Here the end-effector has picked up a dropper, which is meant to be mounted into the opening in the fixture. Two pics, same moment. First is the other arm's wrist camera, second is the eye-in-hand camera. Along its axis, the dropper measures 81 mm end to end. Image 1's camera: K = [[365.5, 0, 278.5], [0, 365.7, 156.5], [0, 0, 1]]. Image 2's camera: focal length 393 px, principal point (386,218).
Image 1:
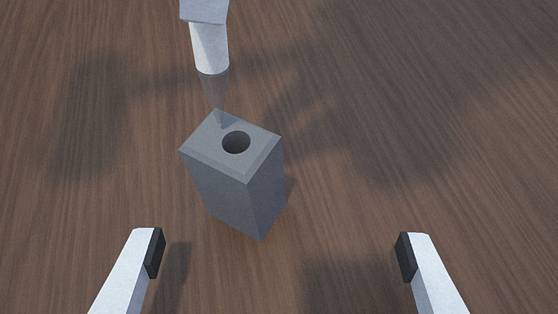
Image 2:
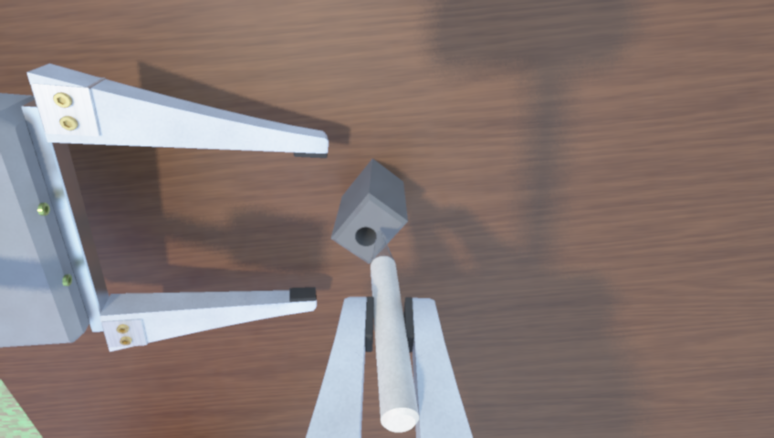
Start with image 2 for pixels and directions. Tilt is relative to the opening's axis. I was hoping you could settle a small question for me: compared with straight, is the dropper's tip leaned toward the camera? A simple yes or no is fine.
Yes
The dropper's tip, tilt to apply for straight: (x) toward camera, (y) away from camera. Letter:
y
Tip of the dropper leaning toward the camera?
Yes
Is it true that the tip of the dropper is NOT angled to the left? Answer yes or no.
no
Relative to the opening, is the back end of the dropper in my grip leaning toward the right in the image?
Yes
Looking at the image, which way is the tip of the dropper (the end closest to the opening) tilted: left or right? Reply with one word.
left
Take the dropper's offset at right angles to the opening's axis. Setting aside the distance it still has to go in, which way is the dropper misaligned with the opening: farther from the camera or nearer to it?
Nearer
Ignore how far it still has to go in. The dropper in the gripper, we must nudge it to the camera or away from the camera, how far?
Away from the camera, 5 mm.
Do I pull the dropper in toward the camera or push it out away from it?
Push it out away from the camera, 5 mm.
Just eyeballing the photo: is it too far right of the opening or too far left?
It's too far right.
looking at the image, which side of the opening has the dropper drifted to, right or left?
right
